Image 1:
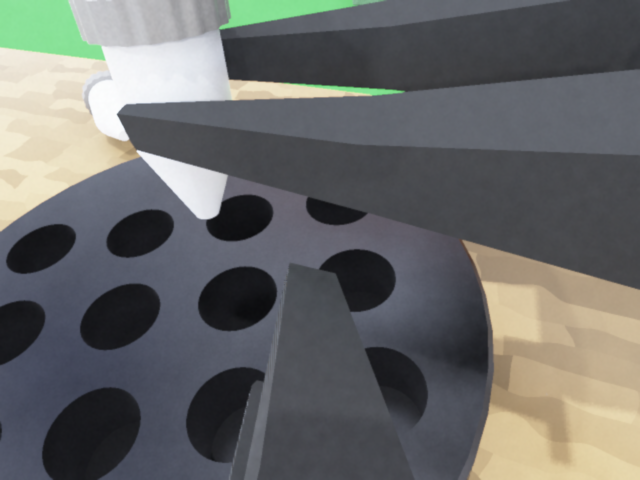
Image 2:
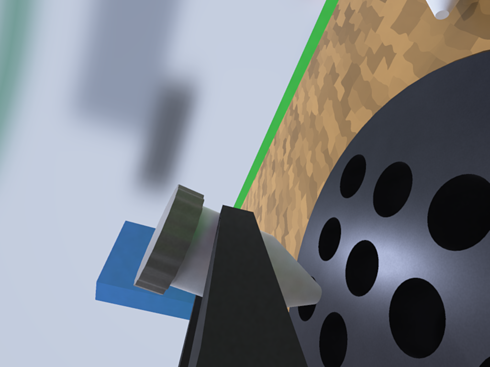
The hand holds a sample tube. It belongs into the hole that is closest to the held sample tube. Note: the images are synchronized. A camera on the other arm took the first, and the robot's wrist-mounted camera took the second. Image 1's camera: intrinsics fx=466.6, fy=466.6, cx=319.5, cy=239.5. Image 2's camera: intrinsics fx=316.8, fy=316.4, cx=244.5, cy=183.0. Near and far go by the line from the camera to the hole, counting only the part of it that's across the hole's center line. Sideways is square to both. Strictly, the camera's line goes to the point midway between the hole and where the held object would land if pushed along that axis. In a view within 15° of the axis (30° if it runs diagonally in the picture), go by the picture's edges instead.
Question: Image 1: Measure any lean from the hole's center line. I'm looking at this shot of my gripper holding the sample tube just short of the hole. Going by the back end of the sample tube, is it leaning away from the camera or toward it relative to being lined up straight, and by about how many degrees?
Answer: Away from the camera, 7°

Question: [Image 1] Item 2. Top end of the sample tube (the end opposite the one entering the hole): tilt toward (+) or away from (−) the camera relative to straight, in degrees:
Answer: -7°

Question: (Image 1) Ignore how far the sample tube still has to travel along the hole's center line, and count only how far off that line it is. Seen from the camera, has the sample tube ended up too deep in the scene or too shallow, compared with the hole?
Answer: Too shallow

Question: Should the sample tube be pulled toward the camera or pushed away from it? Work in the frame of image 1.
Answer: pushed

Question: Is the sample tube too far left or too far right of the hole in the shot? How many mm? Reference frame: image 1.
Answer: Right, 1.0 mm

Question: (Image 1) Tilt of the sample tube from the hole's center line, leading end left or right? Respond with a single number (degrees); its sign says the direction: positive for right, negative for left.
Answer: -6
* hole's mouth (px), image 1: (237, 296)
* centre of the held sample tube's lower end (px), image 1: (207, 212)
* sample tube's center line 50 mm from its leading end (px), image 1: (162, 40)
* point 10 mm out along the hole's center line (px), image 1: (230, 279)
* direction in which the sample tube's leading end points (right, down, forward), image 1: [0.07, 0.79, 0.60]
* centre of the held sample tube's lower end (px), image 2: (316, 294)
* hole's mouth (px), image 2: (414, 315)
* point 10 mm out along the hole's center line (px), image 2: (392, 310)
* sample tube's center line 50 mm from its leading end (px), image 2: (190, 245)
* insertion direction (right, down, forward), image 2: [0.94, 0.28, 0.17]
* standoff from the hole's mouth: 43.0 mm
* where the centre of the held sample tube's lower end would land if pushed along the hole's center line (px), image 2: (415, 319)
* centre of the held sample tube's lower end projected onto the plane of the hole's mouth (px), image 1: (240, 297)

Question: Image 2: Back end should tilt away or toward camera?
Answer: away

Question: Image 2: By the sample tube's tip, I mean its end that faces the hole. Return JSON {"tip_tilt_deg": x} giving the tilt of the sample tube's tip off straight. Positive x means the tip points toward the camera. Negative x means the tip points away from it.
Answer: {"tip_tilt_deg": -6}
